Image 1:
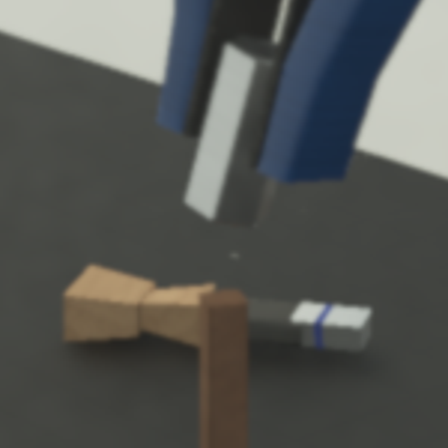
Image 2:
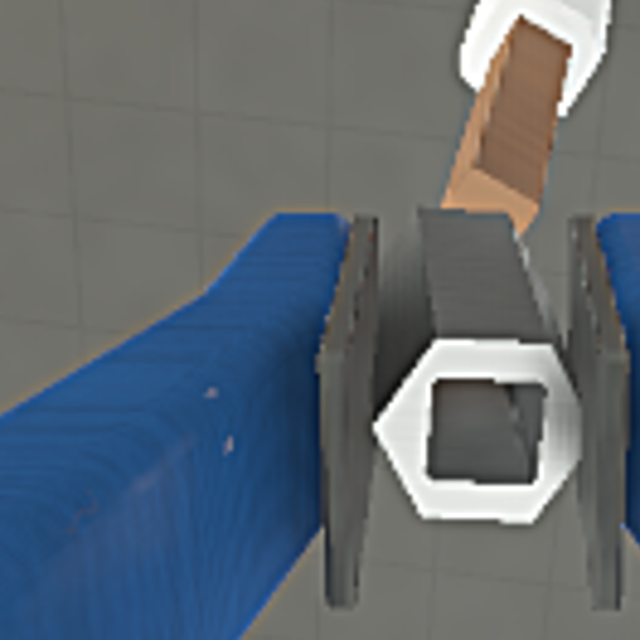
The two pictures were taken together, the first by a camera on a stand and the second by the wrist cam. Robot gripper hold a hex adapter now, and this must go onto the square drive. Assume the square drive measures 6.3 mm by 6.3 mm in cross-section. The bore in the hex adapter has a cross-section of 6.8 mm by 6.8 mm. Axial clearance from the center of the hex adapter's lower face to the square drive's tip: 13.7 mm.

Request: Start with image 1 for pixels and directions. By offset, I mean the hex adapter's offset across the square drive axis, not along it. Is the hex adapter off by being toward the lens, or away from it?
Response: Away from the lens, 1 mm.
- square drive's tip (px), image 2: (486, 216)
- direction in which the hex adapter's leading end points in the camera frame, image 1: [-0.24, 0.91, 0.33]

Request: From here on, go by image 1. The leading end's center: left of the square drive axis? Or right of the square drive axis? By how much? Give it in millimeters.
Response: 0 mm

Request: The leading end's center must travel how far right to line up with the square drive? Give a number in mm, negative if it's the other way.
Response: 0
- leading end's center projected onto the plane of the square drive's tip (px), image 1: (226, 294)

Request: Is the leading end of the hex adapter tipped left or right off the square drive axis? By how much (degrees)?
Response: 14 deg left

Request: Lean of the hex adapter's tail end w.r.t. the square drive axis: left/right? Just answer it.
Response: right
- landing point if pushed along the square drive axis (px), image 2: (478, 203)
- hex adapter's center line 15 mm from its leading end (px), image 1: (250, 120)
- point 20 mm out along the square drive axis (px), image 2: (453, 340)
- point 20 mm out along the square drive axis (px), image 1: (223, 173)
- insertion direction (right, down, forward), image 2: [0.12, -0.51, 0.85]

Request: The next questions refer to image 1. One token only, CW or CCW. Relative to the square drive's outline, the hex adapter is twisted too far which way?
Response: CCW

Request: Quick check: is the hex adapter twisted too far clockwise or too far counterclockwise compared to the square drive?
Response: counterclockwise
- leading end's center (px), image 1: (226, 210)
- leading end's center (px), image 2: (455, 283)
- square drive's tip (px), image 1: (223, 297)
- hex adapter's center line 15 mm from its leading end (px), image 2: (471, 360)
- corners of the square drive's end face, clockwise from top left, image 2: (472, 166), (541, 206), (500, 265), (433, 226)

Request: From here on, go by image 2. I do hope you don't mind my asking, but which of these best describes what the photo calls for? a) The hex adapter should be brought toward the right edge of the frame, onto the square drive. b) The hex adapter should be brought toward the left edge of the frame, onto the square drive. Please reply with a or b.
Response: a

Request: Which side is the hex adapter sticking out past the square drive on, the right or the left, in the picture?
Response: left

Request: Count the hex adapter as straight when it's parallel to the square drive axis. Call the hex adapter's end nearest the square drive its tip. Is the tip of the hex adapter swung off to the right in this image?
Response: No.
